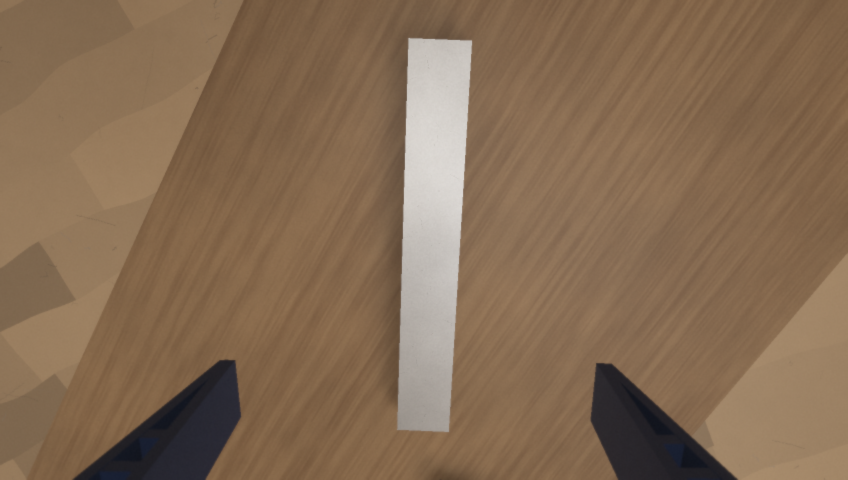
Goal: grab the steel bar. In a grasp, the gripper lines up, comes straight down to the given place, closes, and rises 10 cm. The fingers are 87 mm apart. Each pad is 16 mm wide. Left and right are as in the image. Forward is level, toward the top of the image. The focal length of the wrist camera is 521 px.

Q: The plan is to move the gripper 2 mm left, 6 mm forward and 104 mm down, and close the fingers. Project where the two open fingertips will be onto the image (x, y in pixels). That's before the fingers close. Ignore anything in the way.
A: (317, 246) and (517, 247)

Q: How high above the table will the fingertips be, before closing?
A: 6 mm

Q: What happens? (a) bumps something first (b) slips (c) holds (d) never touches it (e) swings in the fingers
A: c

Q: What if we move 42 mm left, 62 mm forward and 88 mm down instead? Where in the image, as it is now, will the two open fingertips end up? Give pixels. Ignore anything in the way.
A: (196, 116) and (426, 117)

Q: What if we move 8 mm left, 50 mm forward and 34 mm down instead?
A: (234, 168) and (542, 169)

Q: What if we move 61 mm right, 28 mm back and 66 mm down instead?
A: (465, 362) and (695, 364)

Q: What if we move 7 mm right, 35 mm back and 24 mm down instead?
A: (299, 447) and (582, 450)

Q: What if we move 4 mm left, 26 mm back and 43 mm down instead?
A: (280, 387) and (537, 390)
